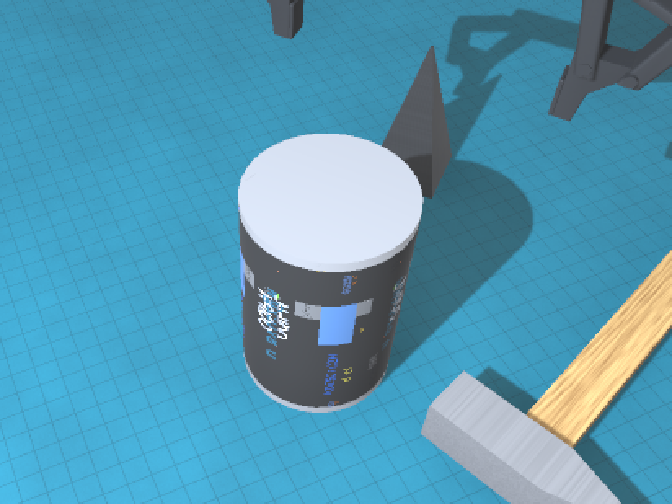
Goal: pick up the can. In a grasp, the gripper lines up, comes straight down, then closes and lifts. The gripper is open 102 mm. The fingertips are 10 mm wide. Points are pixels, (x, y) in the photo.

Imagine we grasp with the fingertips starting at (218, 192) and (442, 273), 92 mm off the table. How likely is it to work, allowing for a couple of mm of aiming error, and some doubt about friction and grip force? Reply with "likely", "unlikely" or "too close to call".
likely
